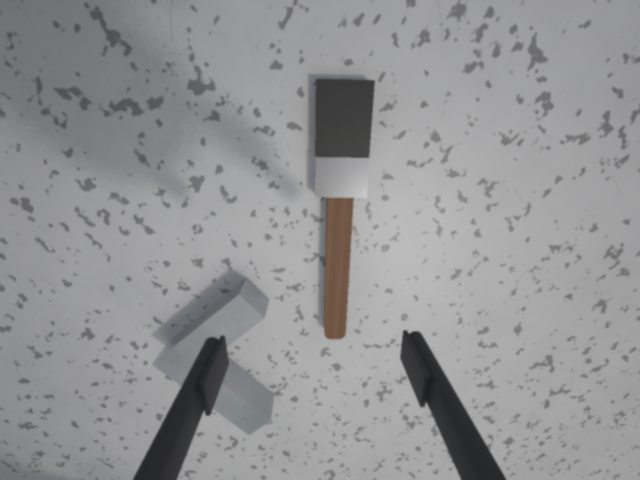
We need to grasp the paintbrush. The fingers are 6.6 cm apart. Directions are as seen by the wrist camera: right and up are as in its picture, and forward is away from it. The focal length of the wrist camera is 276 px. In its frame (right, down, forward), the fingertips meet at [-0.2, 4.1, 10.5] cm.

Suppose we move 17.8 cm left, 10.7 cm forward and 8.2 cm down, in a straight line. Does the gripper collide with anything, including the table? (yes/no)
no

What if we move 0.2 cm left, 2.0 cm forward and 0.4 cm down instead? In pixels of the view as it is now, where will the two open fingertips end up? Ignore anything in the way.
[238, 339] and [383, 334]

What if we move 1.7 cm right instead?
[271, 349] and [444, 343]

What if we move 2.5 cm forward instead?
[245, 328] and [385, 324]

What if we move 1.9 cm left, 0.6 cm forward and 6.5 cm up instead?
[183, 181] and [348, 178]
